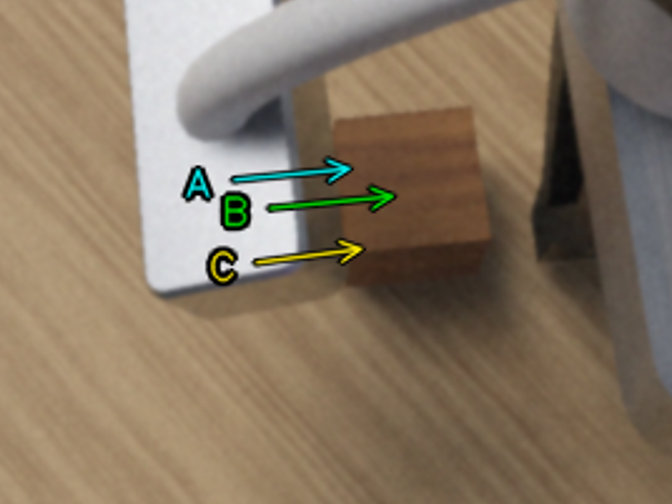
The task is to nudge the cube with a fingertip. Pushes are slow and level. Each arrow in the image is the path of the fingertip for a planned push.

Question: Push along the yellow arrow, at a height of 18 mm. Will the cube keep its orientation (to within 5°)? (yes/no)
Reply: no
